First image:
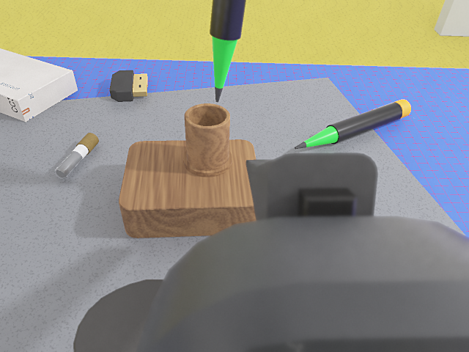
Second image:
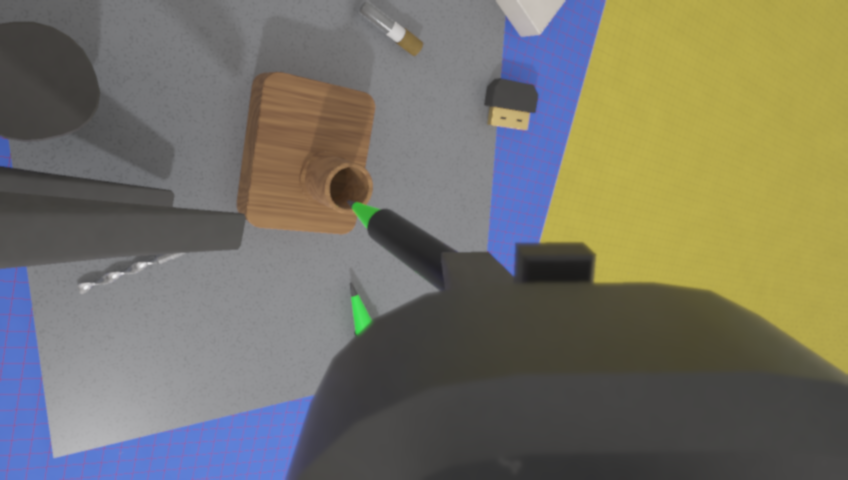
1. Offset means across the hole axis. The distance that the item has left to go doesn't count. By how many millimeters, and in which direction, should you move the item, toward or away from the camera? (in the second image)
3 mm away from the camera
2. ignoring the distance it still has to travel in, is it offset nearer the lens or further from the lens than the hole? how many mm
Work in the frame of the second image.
nearer the lens, 3 mm
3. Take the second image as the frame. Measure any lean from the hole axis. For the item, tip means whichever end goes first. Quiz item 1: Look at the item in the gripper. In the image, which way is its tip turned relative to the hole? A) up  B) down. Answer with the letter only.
A
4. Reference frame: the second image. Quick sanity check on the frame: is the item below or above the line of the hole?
Below
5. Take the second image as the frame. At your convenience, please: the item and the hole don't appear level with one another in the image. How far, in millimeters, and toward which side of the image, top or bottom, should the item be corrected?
Toward the top, 6 mm
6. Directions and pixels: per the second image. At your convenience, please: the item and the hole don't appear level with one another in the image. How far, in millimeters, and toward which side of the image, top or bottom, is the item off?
Toward the bottom, 6 mm
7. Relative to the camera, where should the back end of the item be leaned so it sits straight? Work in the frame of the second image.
Toward the camera
